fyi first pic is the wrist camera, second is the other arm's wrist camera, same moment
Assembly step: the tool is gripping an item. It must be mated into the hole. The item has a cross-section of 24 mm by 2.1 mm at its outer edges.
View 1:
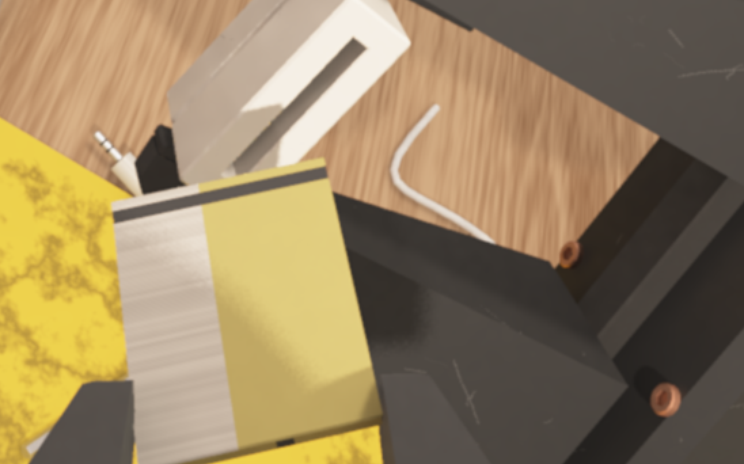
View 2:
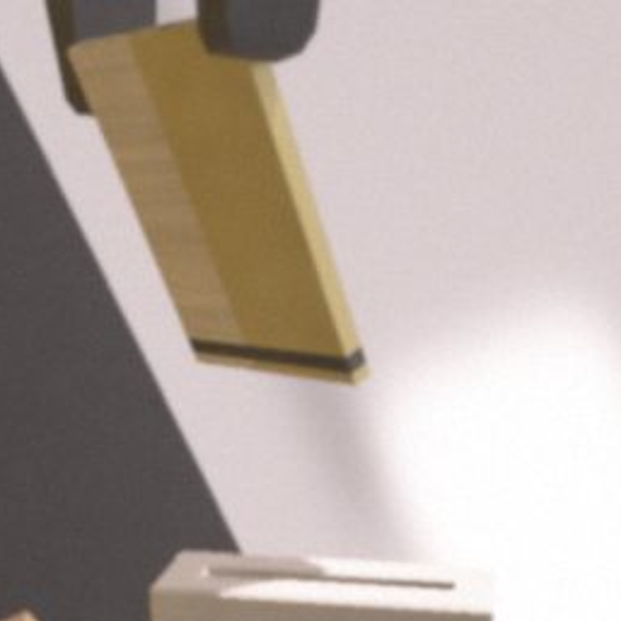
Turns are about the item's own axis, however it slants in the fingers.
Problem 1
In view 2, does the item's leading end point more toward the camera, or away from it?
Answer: away
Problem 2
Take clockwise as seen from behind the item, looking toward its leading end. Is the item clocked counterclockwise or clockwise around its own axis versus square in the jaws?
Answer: counterclockwise
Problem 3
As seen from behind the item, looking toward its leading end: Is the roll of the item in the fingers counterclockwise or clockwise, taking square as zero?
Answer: counterclockwise
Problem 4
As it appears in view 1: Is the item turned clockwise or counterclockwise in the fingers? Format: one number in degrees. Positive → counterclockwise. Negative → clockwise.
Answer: 7.9
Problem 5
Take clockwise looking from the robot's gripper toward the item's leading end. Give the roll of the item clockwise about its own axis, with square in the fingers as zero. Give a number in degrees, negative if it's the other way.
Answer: -7.9
